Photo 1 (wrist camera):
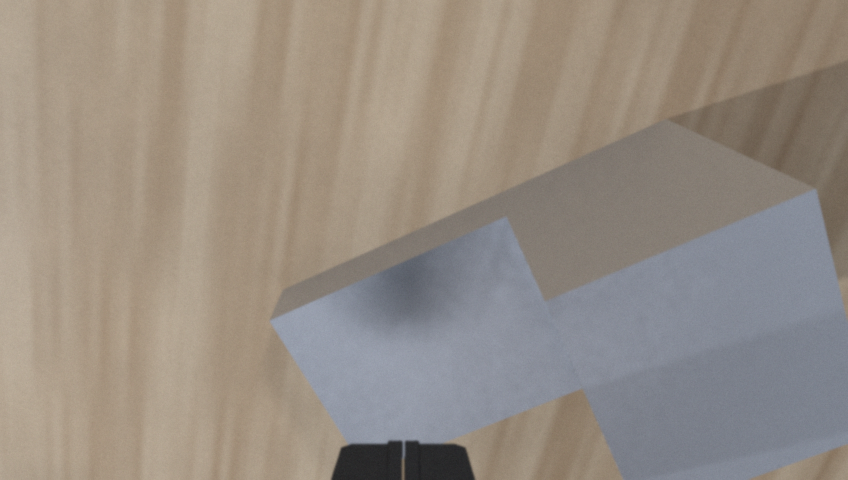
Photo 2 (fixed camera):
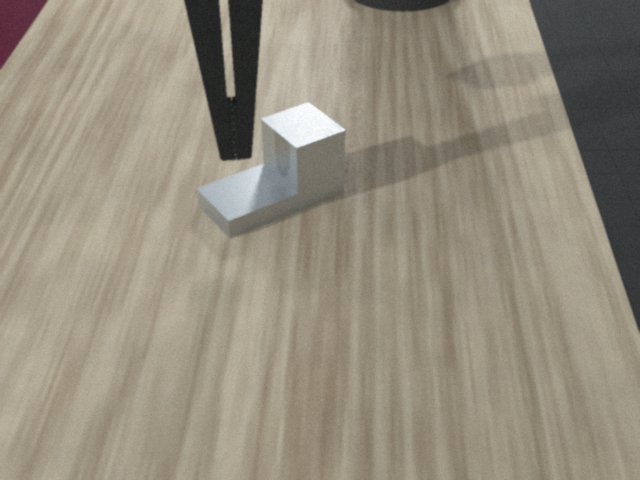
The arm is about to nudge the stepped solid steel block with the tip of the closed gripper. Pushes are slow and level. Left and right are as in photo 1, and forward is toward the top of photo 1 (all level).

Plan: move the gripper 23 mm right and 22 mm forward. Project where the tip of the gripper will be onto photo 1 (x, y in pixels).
[583, 322]

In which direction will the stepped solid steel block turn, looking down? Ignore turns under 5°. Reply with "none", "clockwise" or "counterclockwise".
clockwise

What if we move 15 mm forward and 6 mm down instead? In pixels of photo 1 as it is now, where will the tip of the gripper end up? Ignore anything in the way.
[402, 343]
